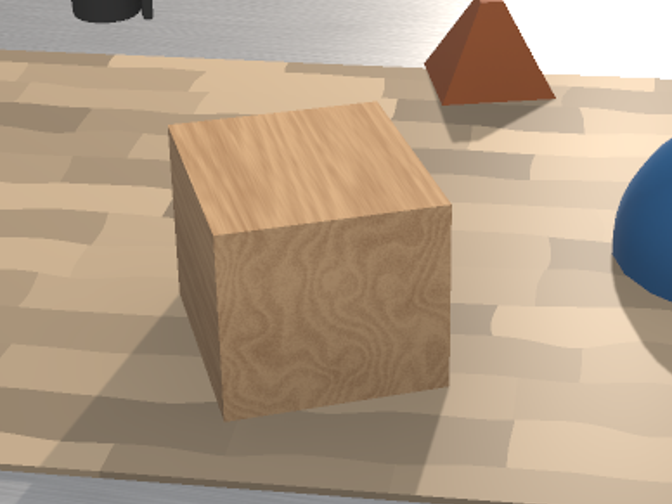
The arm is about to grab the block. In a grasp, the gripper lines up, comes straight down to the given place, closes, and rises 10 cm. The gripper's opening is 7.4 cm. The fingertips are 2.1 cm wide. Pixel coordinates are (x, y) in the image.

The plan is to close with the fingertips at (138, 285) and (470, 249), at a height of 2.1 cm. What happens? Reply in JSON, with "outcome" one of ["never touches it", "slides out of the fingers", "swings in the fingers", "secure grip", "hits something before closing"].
{"outcome": "secure grip"}
